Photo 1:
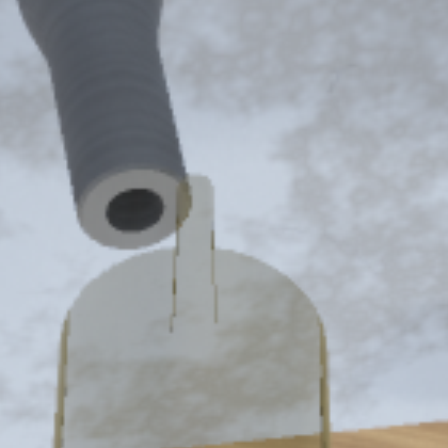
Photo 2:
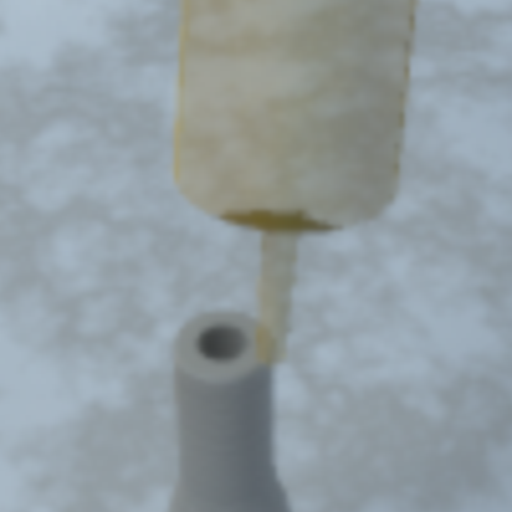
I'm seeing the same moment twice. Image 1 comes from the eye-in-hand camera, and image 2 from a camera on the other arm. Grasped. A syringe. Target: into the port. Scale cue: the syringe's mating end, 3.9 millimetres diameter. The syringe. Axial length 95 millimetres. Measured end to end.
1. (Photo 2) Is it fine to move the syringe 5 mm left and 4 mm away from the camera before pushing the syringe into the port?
Not yet. Swing the syringe's back end 5° left and 12° towards the camera, pivoting on its tip. Then make that move, and slide it straight in.
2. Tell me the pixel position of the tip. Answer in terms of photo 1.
(195,188)
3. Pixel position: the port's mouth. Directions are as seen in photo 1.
(135,210)
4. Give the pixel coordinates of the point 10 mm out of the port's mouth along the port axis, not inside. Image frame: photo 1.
(151,293)
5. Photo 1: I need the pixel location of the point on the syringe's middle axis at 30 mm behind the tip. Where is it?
(192,427)
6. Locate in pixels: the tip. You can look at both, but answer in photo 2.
(270,356)
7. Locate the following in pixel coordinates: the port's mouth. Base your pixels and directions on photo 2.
(222,342)
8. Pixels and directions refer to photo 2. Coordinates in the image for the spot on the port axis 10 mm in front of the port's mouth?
(219,274)
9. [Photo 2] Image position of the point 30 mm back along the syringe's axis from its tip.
(290,102)
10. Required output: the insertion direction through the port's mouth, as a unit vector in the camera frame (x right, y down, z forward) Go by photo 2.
[0.02, 0.82, 0.57]
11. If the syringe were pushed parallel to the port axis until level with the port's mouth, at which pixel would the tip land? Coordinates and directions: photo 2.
(270,370)
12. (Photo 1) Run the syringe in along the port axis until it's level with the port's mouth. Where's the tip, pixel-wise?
(191,172)
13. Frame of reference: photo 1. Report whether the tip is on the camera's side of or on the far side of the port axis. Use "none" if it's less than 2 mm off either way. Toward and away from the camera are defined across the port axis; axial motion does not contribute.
Camera's side
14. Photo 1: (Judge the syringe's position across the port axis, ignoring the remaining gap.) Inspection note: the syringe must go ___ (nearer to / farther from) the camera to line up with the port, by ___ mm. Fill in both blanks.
Farther from, 3 mm
